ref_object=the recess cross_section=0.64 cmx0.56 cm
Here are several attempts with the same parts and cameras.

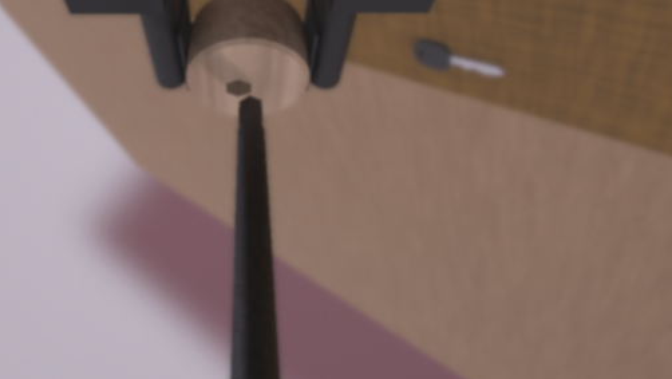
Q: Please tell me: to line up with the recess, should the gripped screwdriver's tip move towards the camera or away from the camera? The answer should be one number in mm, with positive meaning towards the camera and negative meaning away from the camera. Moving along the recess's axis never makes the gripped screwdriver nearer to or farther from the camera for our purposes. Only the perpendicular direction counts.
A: -0.1

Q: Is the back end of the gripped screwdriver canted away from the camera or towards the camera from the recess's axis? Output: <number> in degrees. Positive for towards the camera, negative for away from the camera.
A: 22

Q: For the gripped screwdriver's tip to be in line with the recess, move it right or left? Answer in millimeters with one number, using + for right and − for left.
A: -2.8

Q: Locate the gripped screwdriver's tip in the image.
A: (250, 105)

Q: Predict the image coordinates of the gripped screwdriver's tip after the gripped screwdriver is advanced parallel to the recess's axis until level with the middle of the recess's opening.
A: (250, 88)

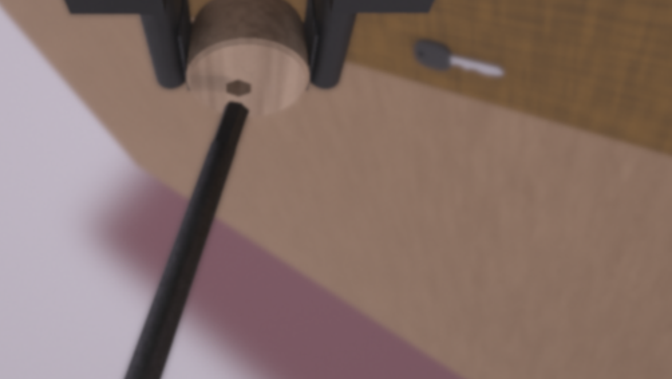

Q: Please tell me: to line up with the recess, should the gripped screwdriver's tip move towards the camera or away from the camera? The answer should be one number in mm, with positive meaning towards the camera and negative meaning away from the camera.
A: -0.2

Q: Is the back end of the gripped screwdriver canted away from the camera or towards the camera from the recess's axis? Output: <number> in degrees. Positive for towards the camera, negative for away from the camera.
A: -6

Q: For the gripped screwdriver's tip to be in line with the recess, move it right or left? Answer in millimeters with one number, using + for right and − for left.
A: 0.1

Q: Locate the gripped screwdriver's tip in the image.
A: (237, 107)

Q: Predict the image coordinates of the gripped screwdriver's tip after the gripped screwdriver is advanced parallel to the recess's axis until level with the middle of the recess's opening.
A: (237, 87)

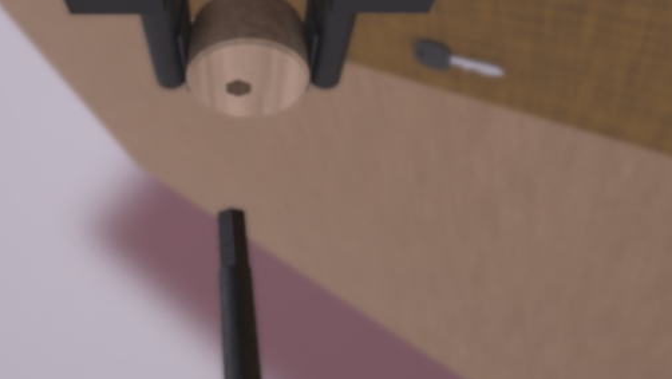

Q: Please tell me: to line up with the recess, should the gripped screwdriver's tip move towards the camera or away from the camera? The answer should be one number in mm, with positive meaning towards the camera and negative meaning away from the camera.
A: -1.2

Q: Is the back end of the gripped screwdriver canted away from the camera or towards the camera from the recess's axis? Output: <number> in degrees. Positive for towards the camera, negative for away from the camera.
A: 0

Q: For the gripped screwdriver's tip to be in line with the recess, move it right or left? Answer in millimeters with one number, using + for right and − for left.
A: 1.0

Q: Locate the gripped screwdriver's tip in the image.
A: (230, 213)

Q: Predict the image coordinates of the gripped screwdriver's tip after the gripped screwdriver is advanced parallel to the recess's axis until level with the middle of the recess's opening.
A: (233, 85)

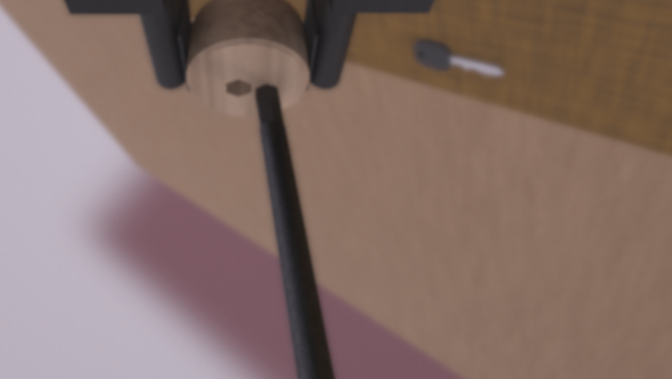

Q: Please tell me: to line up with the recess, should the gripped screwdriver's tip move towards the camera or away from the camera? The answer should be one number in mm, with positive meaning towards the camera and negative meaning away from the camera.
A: 0.3

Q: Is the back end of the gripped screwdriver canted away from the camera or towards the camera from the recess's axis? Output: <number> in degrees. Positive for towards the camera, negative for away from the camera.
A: -1

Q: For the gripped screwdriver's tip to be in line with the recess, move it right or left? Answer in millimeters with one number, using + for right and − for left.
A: -6.2

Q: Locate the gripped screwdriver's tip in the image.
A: (265, 90)

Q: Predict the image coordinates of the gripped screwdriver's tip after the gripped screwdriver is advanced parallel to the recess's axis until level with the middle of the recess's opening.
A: (265, 88)

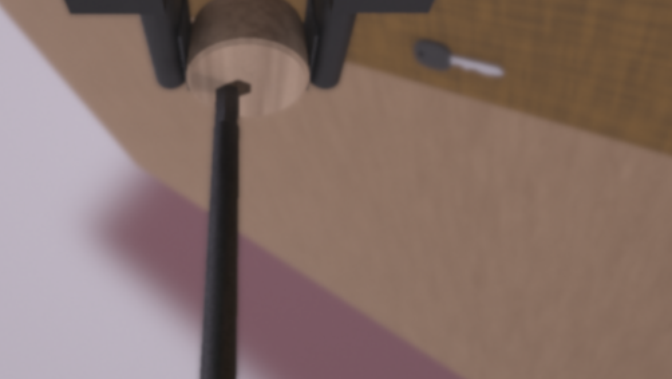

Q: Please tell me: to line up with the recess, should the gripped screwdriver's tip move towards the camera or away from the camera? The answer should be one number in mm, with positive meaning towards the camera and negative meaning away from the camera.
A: 0.8

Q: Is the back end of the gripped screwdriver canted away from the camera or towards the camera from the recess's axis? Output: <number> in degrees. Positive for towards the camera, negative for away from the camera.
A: 0

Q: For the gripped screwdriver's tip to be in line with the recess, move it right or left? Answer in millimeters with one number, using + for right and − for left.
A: 2.4

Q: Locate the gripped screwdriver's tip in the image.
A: (227, 90)

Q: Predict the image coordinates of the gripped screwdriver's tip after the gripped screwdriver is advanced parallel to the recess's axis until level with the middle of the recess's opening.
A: (227, 90)
